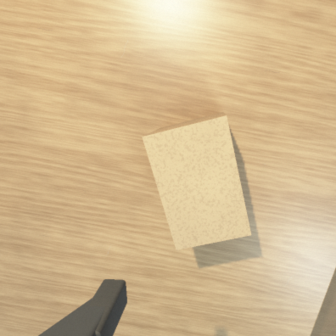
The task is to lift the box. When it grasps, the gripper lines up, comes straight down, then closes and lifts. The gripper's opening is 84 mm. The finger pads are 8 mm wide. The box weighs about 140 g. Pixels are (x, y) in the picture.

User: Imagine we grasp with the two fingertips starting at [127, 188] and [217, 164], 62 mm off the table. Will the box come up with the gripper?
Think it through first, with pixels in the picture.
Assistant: Way in: a finger hits the box at [225, 161].
Answer: No
